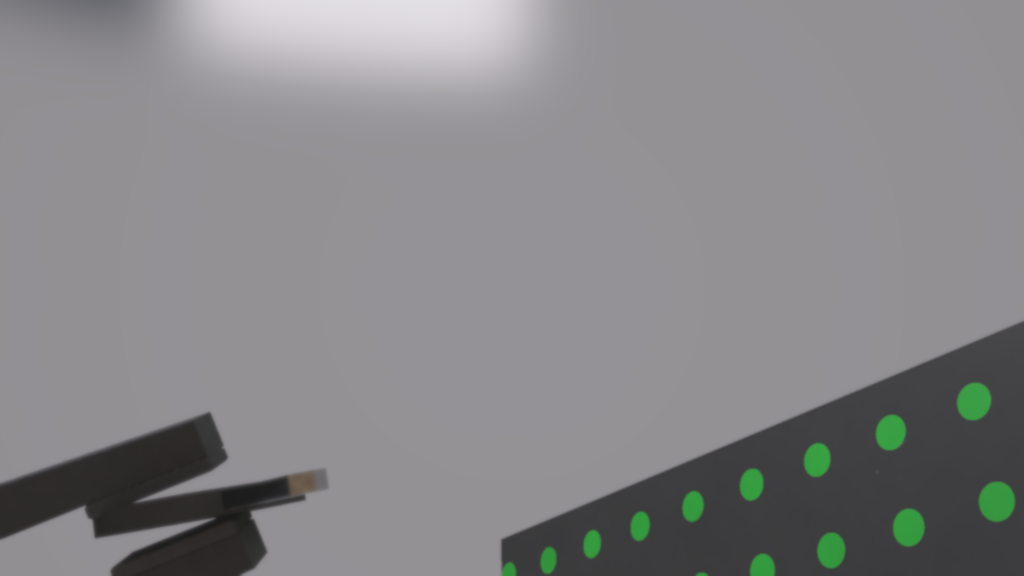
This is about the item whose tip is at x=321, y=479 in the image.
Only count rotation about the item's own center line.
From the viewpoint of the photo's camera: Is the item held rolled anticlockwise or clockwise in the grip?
Clockwise
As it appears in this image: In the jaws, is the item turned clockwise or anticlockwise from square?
Clockwise
